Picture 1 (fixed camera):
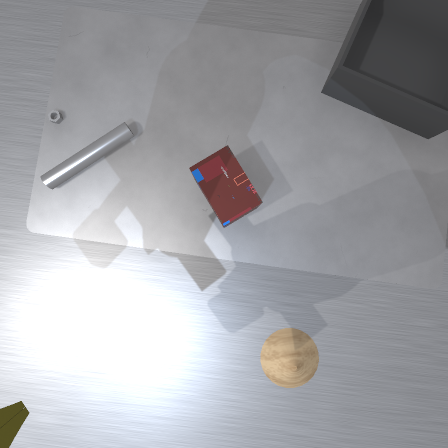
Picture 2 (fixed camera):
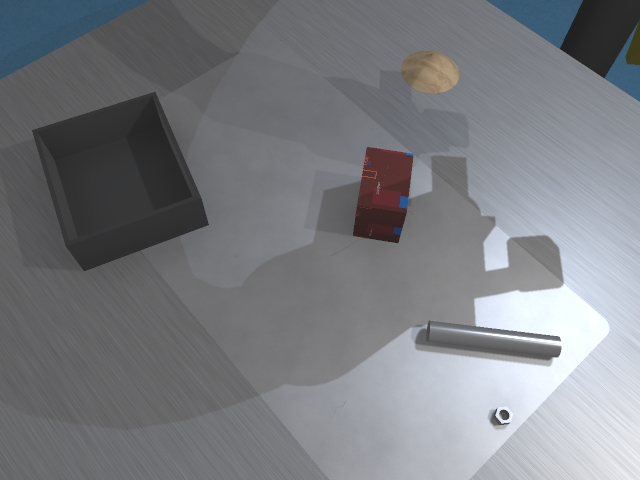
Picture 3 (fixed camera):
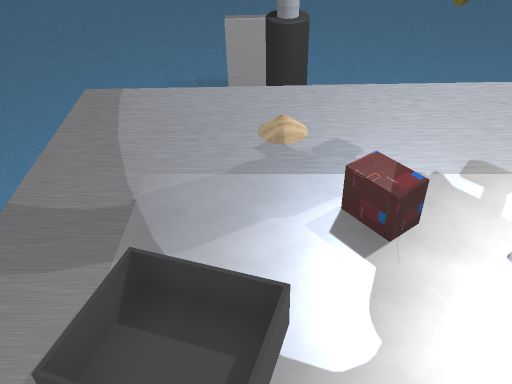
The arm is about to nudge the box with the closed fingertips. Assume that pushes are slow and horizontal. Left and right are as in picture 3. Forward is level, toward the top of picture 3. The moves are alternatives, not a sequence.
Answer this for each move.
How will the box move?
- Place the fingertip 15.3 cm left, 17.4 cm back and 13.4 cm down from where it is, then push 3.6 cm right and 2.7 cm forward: It slides, and turns clockwise by about 20° (seen from above).
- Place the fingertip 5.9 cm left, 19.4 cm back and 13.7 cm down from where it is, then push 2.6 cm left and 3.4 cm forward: It slides, and turns counterclockwise by about 10° (seen from above).
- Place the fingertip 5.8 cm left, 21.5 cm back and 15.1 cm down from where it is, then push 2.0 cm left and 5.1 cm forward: It slides, and turns counterclockwise by about 15° (seen from above).
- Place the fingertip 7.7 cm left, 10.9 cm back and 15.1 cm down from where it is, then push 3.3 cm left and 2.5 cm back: It slides, and turns counterclockwise by about 25° (seen from above).
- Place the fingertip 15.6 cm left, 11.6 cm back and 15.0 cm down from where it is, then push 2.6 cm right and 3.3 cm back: It slides, and turns counterclockwise by about 15° (seen from above).
